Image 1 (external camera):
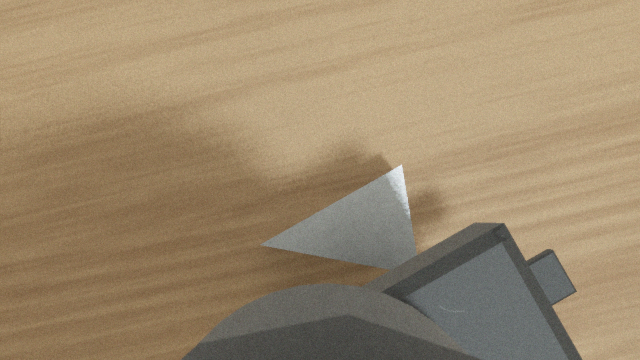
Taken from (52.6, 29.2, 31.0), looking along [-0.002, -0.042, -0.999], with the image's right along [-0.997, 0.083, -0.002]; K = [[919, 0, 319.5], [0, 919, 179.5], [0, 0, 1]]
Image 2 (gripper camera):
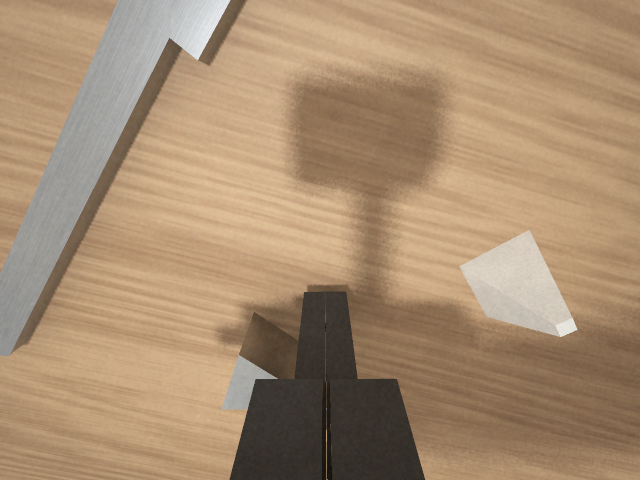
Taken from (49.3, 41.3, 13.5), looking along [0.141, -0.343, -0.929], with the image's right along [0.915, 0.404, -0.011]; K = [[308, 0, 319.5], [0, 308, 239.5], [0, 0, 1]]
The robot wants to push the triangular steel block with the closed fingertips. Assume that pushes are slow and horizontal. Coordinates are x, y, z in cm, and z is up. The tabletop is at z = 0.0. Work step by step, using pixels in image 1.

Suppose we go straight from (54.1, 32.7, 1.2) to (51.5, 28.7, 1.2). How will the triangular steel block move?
Center of mass: (358, 227)
Path: (284, 328) to (354, 199)
Looking along the push, its line passes 0.5 cm left of the center of mass.
Pushing on the left turns it clockwise.
Answer: It slides, and turns clockwise by about 50° (seen from above).
